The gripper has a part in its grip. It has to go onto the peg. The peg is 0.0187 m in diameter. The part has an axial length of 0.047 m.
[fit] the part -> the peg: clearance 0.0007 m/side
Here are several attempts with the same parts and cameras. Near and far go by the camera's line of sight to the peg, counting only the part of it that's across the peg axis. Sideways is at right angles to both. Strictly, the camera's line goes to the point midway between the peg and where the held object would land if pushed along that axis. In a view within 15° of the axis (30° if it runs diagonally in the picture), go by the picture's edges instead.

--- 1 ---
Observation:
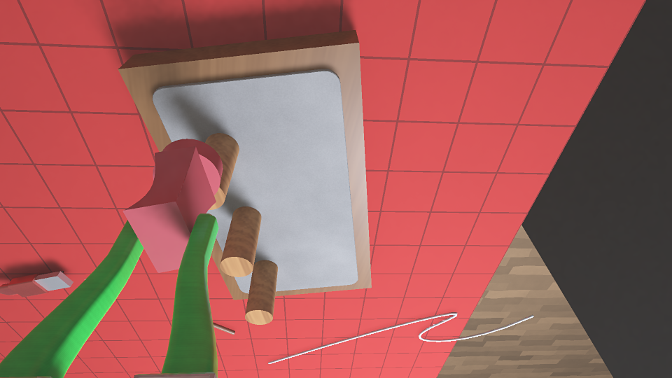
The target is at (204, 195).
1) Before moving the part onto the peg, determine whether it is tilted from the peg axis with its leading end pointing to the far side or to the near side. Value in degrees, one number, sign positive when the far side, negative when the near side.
9

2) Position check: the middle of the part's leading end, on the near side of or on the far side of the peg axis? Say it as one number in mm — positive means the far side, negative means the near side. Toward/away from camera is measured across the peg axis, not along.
-19.5

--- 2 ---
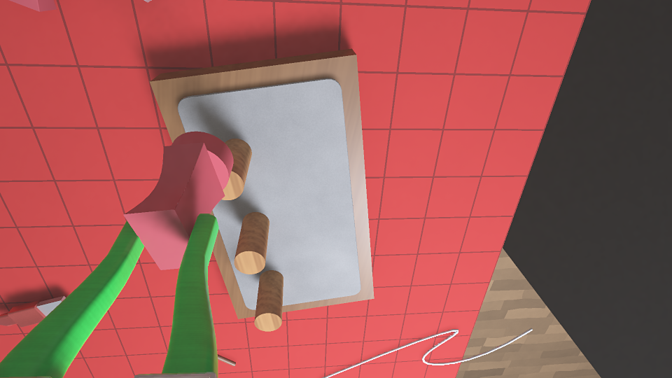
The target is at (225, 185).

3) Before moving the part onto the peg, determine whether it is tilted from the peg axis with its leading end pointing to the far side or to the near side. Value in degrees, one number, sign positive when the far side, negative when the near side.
-10

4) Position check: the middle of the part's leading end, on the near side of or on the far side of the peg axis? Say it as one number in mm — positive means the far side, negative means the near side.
-26.2

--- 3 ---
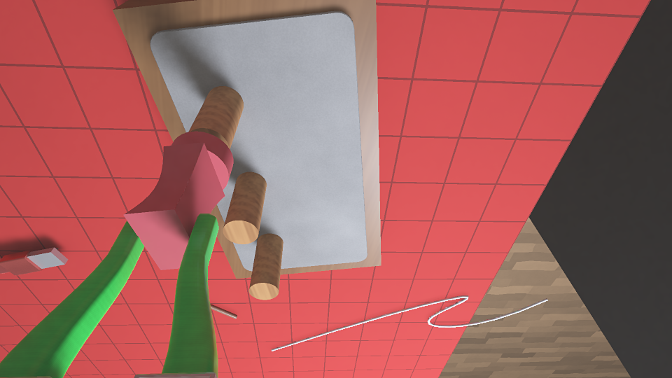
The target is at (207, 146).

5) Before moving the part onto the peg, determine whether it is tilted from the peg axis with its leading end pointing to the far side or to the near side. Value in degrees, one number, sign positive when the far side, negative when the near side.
0

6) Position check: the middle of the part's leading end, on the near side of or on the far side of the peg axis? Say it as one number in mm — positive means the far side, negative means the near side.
0.0

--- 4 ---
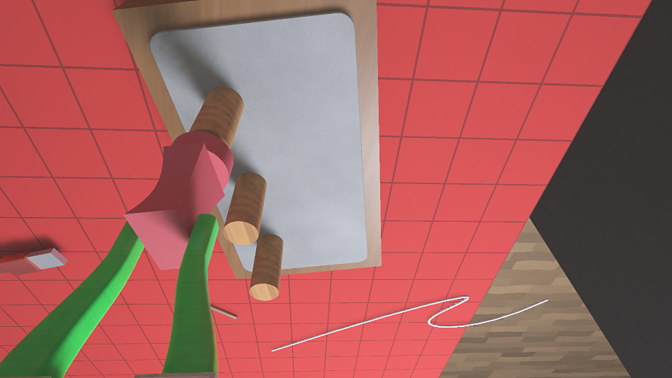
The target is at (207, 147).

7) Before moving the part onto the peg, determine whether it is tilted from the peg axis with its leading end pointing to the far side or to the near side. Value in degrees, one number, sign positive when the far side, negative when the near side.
0

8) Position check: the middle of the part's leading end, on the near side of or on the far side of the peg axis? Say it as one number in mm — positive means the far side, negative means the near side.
0.1
